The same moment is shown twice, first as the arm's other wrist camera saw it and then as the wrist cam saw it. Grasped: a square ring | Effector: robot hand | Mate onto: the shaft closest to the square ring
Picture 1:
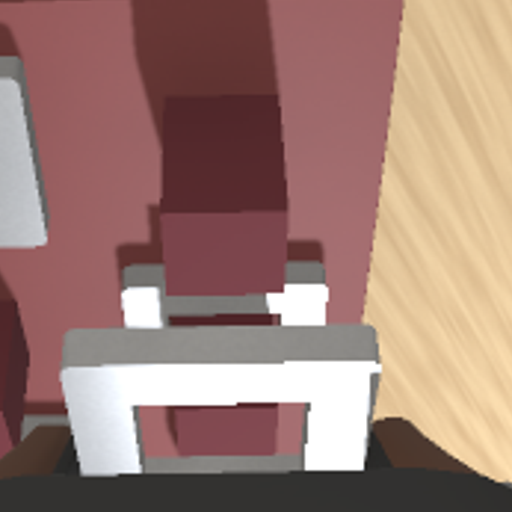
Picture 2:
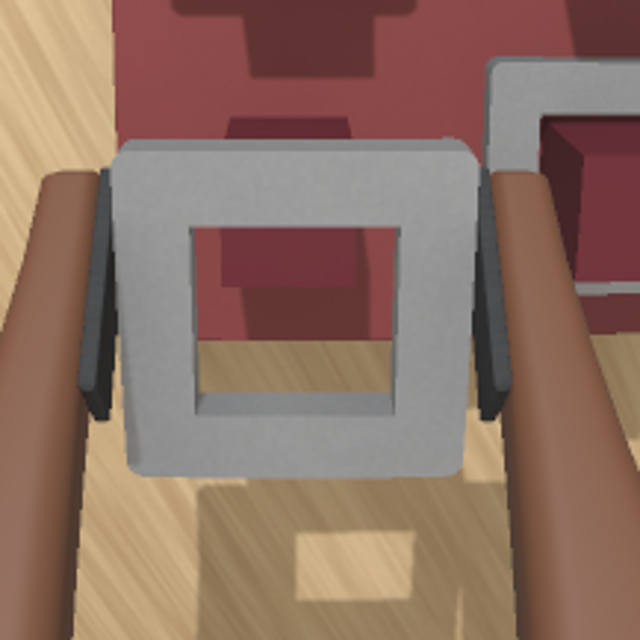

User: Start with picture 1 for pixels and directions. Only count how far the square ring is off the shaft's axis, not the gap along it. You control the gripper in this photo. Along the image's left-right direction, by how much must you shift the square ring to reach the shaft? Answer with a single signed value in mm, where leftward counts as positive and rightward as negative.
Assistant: -0.8 mm
